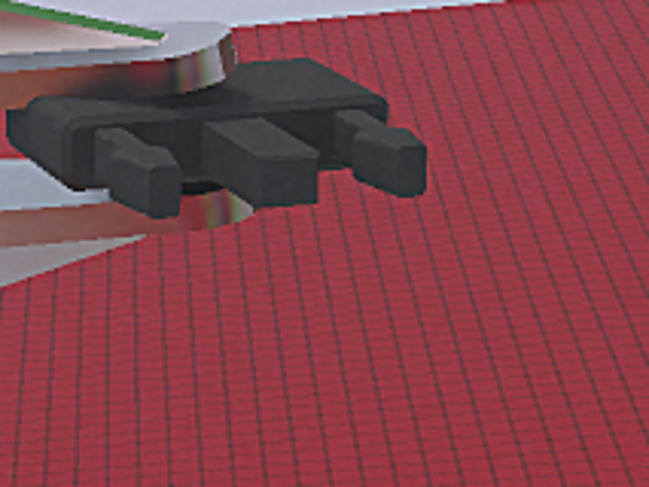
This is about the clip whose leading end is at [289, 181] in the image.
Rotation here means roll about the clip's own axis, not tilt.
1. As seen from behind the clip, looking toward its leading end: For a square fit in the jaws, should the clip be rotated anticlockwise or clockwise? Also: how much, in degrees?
clockwise, 13 degrees
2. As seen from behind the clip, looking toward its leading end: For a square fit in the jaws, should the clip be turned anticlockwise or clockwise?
clockwise
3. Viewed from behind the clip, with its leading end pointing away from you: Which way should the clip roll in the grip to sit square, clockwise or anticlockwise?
clockwise
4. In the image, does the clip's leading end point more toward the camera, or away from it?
toward
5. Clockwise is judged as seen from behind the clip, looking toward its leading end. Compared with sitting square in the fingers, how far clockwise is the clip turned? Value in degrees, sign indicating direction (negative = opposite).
-13
